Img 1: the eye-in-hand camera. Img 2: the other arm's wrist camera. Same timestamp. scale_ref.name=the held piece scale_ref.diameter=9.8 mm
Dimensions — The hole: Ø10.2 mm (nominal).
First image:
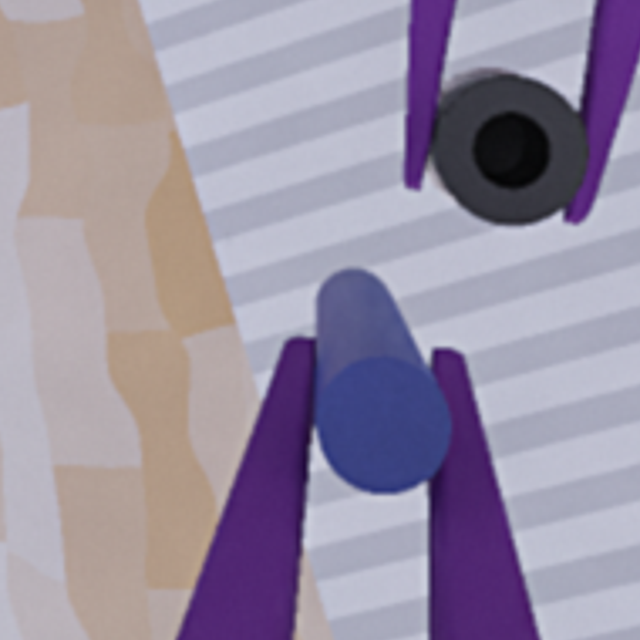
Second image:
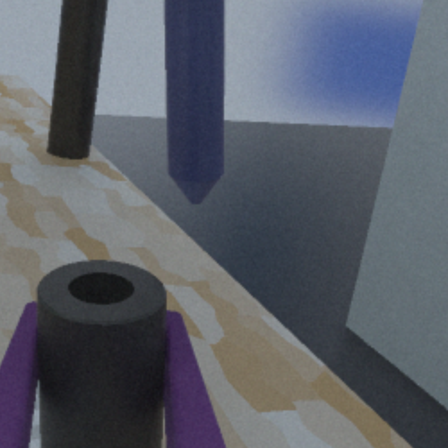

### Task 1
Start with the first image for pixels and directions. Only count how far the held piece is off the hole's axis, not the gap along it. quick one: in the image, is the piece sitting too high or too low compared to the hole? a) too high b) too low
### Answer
b
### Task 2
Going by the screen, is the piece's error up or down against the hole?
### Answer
The error is down on the screen.
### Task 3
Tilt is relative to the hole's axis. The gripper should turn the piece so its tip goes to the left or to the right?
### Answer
So the tip goes to the right.
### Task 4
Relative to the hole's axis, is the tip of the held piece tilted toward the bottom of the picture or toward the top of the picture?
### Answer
Down
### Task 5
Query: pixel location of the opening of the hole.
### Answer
(511, 150)
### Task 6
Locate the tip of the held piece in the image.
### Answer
(352, 302)
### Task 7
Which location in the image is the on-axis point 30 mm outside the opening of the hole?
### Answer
(538, 163)
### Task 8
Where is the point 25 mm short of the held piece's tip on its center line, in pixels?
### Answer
(360, 332)
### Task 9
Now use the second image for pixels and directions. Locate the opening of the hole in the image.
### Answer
(100, 287)
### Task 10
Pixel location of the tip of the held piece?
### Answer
(195, 202)
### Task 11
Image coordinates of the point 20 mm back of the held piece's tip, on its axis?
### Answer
(194, 95)
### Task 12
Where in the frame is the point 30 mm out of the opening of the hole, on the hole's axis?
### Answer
(101, 97)
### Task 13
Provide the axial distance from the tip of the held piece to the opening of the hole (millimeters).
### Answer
6
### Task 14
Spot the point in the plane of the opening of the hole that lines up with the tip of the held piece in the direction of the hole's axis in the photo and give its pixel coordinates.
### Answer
(194, 230)
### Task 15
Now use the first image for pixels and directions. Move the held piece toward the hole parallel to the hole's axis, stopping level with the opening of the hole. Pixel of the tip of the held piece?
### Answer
(353, 295)
